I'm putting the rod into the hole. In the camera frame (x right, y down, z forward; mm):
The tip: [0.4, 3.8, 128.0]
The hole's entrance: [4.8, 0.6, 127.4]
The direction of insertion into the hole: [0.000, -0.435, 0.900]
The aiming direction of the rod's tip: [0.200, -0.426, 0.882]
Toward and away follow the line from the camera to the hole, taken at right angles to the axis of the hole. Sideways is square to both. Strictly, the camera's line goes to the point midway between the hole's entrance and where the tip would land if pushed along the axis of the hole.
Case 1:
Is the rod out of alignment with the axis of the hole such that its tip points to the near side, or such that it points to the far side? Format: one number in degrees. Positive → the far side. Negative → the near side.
1

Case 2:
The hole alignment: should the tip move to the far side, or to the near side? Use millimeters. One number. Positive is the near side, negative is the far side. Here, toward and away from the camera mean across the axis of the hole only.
3.0

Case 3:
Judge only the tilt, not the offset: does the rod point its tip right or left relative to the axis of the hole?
Right

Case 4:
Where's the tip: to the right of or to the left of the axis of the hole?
Left
